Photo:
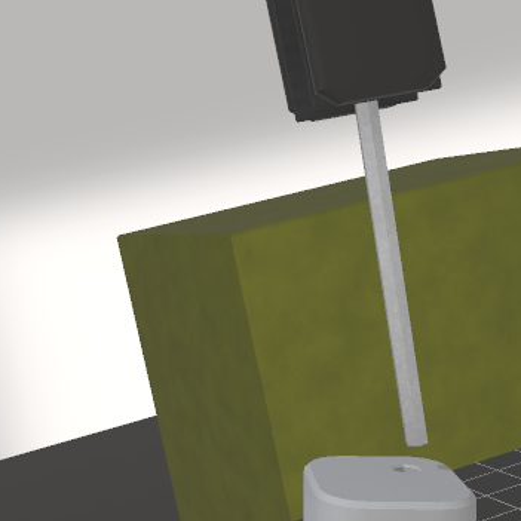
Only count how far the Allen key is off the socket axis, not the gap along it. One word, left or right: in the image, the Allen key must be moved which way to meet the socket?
left
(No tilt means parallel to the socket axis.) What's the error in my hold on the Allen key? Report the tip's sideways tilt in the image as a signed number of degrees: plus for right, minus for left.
9°
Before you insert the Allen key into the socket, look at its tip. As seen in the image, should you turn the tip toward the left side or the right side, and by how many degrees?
The left side, 9 degrees
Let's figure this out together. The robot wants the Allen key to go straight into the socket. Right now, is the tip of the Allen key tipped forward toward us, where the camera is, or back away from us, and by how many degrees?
Back away from us, 6 degrees.
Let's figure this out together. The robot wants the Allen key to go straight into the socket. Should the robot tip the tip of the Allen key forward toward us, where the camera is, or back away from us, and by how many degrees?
Forward toward us, 6 degrees.
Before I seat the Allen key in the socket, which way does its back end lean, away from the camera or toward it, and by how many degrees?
Toward the camera, by 6 degrees.
